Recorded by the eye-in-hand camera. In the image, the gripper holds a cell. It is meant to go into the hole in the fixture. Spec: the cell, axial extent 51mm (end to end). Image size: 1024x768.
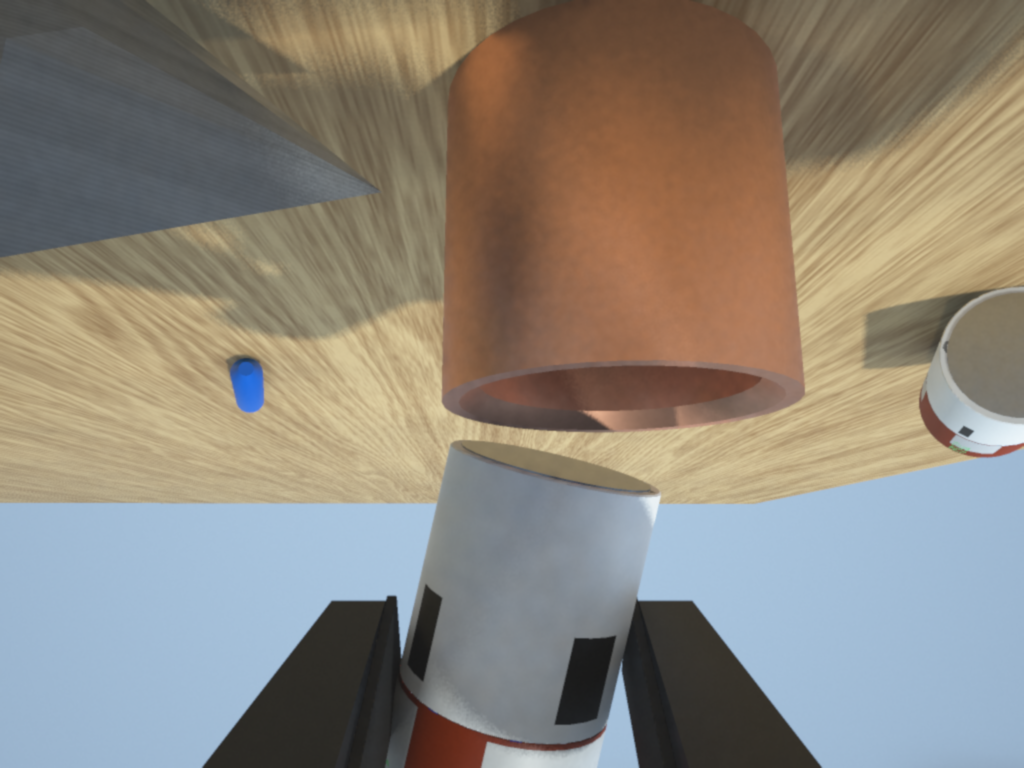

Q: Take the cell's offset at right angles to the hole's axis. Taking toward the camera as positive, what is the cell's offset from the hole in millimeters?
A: -15.6 mm

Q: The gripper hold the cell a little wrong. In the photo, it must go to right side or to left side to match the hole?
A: Right side

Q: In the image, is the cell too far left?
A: Yes

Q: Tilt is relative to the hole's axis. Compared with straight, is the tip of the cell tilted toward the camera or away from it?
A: The tip is tilted 13° toward the camera.

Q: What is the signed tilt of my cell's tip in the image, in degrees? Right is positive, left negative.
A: 14°

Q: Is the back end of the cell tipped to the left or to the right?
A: left
